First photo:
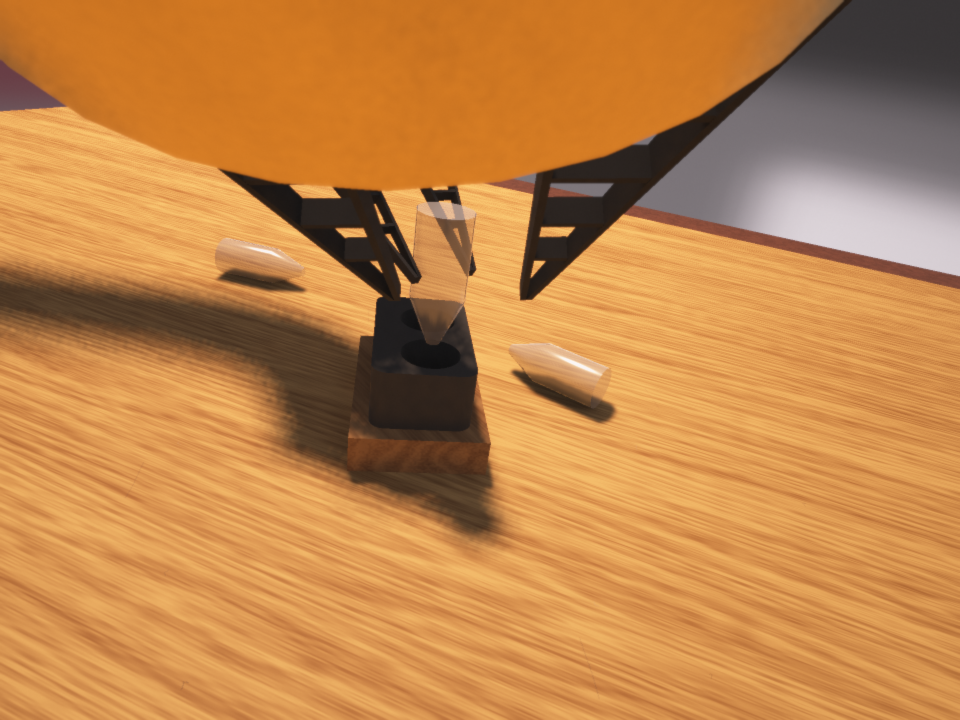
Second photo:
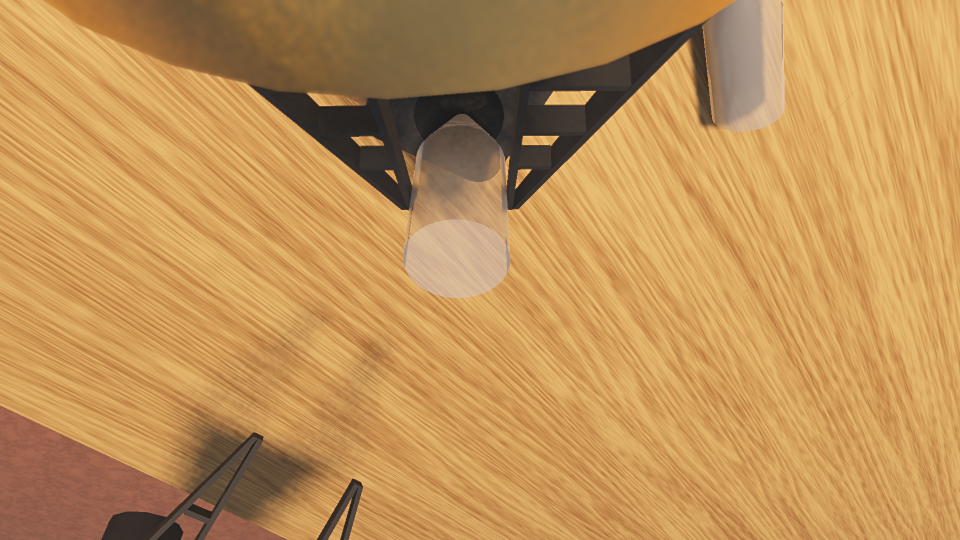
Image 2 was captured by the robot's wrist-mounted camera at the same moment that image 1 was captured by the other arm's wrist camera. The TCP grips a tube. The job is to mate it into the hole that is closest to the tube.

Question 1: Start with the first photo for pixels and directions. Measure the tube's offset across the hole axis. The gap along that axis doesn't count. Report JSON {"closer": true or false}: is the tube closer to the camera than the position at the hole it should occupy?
{"closer": false}
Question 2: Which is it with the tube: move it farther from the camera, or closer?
Move it closer to the camera, 1.5 mm.
